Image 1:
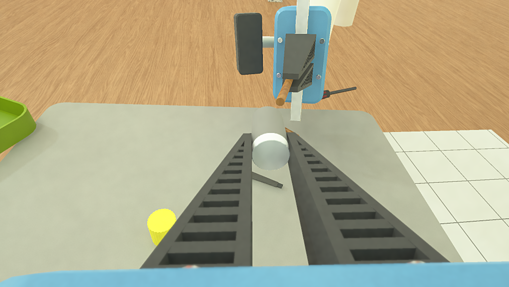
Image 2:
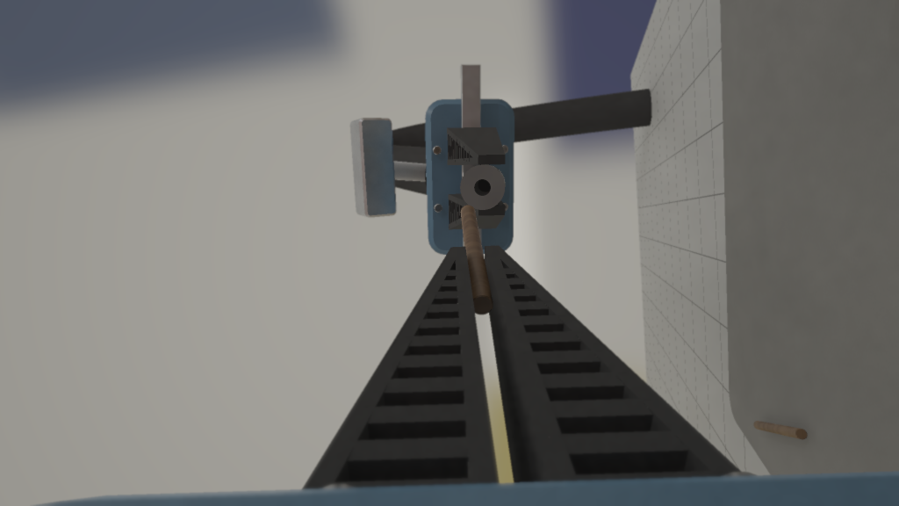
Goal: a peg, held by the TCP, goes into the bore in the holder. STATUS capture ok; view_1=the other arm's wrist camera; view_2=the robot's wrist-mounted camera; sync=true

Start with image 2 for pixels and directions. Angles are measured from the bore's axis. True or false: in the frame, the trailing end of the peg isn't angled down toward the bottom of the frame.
False

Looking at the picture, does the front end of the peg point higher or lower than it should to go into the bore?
higher

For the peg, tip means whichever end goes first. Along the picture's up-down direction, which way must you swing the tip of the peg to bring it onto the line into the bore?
Downward

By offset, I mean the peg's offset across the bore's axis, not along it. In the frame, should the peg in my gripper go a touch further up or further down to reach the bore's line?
up

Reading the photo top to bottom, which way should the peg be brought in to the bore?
Toward the top

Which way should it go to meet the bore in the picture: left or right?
Right

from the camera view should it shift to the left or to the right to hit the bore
to the right

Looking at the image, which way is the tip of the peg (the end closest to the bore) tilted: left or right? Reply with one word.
left

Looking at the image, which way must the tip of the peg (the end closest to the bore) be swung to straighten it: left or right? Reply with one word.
right

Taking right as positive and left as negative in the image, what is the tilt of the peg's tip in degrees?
-7°
